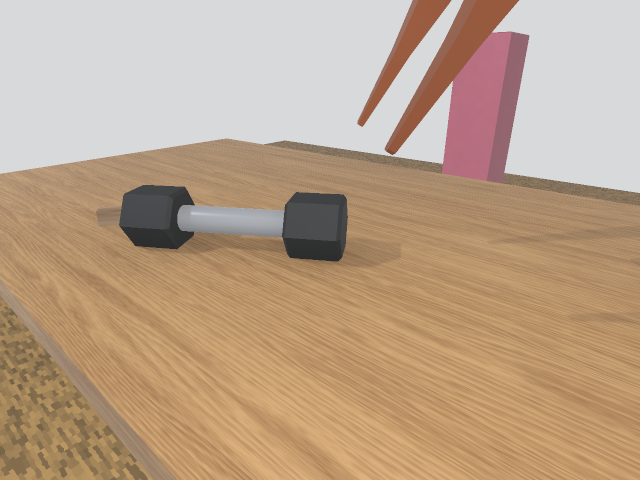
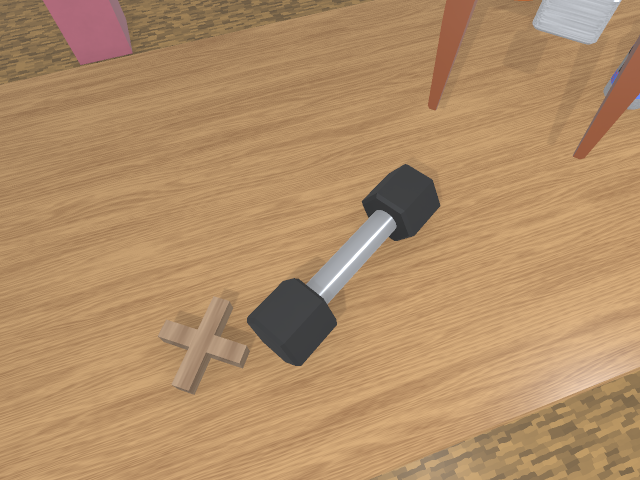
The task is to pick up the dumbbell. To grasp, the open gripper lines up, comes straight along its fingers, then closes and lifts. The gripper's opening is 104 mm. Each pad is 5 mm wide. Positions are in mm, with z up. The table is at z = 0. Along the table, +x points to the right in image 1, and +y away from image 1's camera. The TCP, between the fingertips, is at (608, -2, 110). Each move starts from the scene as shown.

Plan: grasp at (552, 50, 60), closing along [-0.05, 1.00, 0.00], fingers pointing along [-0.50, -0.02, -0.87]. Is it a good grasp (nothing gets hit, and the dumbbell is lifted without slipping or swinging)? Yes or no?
No

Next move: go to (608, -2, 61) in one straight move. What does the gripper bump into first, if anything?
Nothing
